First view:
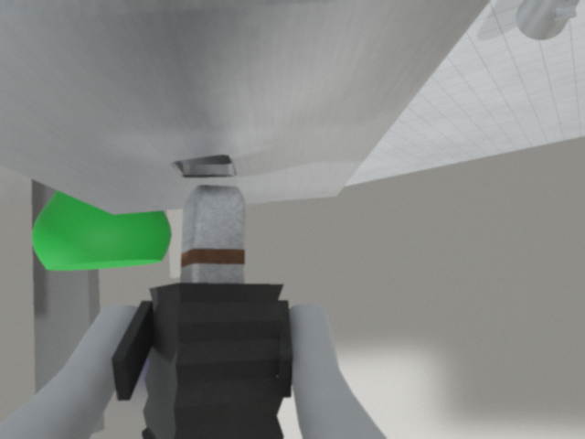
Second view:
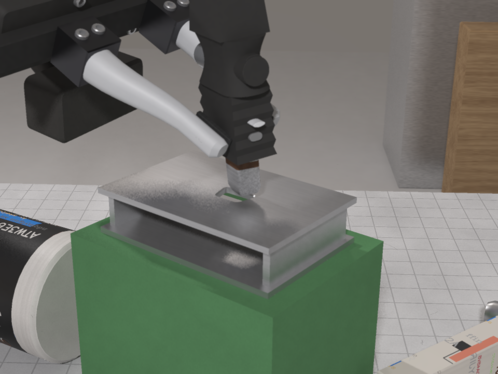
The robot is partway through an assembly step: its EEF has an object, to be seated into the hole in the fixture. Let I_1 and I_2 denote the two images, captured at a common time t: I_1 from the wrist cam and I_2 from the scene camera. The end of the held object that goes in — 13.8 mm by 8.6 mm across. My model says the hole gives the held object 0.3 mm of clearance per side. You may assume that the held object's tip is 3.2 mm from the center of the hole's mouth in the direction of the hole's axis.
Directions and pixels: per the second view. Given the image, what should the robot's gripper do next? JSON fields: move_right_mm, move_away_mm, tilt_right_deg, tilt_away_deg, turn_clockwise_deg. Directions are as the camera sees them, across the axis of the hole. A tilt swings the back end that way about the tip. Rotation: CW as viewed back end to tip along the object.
{"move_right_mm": -4.0, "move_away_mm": 2.7, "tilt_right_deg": 5, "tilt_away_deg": 2, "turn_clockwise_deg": -23}

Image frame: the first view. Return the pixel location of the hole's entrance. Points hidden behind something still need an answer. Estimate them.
[205, 168]

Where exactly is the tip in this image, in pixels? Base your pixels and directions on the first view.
[212, 191]

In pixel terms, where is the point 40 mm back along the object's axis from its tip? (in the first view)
[205, 425]

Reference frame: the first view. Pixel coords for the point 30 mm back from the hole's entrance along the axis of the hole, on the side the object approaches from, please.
[217, 346]

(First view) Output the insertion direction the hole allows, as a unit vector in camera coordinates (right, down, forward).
[-0.09, -0.99, 0.13]

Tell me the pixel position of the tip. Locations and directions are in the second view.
[243, 190]

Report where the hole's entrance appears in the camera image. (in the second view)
[233, 194]

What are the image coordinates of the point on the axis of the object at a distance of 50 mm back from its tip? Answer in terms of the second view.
[231, 63]

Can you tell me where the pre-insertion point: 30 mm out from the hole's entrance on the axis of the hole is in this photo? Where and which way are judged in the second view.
[233, 120]

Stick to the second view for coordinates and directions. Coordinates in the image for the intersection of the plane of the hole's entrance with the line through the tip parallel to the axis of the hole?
[243, 197]

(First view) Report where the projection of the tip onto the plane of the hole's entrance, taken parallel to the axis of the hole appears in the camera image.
[210, 174]
